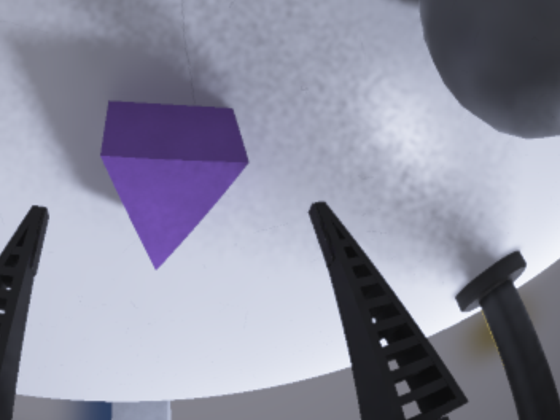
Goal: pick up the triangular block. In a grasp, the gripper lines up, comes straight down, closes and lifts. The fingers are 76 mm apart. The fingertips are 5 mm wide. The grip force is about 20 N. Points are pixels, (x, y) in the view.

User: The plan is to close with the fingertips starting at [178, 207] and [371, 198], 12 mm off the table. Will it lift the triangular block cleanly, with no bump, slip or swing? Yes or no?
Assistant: No
